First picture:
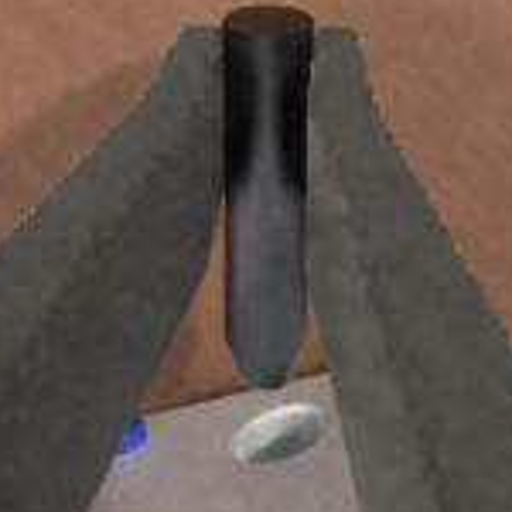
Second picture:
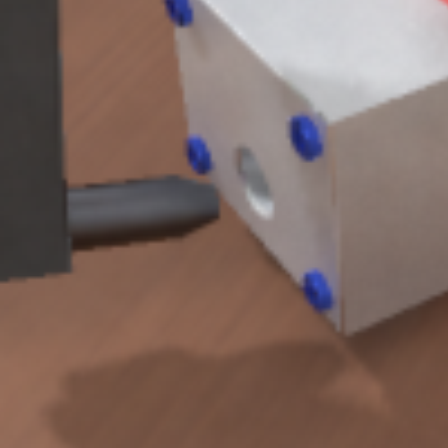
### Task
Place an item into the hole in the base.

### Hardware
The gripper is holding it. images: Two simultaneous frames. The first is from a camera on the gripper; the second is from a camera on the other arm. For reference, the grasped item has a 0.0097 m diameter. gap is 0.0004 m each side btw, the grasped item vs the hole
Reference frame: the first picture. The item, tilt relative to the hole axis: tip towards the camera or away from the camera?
away
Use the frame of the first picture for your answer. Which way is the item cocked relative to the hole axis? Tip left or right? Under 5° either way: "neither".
left
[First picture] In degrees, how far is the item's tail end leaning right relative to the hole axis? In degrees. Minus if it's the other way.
+15
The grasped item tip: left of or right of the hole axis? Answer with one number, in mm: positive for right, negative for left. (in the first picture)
+0.2
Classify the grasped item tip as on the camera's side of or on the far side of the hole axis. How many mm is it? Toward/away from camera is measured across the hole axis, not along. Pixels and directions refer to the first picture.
far side, 1.1 mm
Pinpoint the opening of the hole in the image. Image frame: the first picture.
(280, 432)
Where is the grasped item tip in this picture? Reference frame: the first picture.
(266, 377)
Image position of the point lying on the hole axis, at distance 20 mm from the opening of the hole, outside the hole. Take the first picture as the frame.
(233, 273)
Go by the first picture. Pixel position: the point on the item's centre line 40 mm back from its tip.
(268, 49)
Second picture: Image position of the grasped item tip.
(216, 202)
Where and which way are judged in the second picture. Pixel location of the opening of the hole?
(253, 181)
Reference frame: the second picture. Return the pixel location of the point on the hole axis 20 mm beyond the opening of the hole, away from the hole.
(133, 229)
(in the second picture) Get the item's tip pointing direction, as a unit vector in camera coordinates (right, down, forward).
[0.95, -0.13, 0.28]
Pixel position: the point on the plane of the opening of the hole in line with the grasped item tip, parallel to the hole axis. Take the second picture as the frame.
(254, 186)
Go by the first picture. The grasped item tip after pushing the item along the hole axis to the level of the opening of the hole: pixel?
(280, 427)
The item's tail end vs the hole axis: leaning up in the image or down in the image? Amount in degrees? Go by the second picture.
up, 15°
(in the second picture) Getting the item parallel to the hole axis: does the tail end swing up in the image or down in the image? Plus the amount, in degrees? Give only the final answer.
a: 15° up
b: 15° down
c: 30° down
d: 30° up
b
